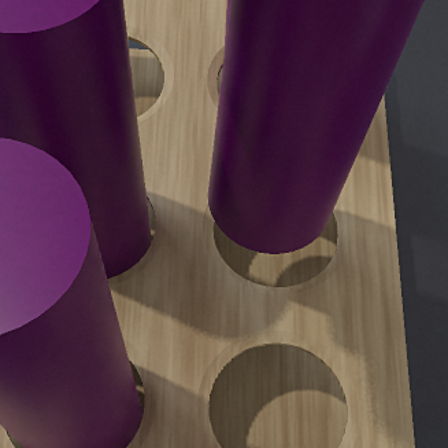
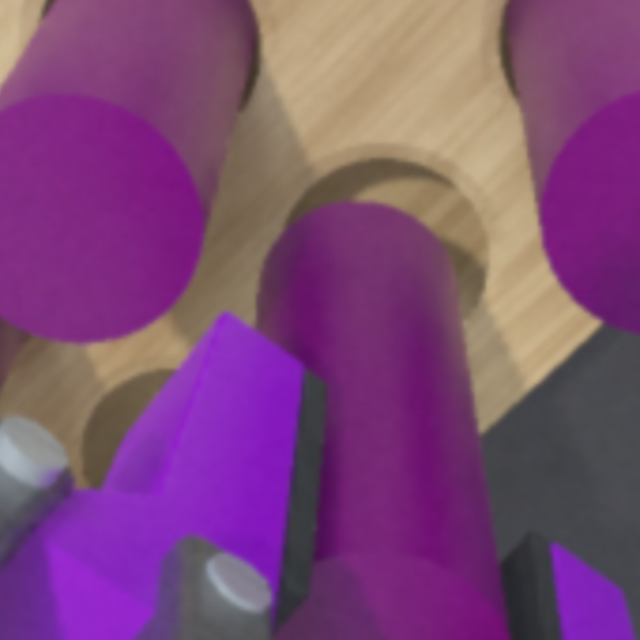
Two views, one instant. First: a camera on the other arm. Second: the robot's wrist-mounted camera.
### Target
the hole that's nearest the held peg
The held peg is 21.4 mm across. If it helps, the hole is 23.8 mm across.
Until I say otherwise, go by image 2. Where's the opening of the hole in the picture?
(383, 264)
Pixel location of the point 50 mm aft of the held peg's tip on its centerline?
(366, 524)
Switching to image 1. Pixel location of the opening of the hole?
(276, 227)
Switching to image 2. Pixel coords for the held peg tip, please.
(357, 296)
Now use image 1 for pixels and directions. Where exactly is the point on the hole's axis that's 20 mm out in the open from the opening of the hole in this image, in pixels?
(289, 164)
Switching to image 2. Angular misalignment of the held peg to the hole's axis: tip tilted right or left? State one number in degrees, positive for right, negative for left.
-2
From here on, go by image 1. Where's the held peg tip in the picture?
(269, 198)
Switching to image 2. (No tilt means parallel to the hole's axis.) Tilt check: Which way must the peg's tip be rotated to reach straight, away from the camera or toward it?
The tip must be rotated 2° away from the camera.
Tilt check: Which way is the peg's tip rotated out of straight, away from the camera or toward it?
The tip is rotated 2° toward the camera.
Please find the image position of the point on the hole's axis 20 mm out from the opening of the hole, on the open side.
(381, 331)
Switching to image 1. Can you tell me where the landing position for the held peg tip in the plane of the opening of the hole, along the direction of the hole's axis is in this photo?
(263, 233)
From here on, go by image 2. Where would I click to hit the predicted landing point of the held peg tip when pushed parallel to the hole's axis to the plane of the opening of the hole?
(359, 257)
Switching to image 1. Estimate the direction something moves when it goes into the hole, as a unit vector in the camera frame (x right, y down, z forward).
[-0.04, 0.37, 0.93]
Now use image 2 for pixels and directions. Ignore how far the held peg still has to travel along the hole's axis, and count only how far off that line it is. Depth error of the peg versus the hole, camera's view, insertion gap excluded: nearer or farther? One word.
nearer
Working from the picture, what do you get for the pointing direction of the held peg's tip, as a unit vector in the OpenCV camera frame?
[-0.02, -0.52, 0.86]
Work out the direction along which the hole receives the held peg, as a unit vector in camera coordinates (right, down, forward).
[0.01, -0.49, 0.87]
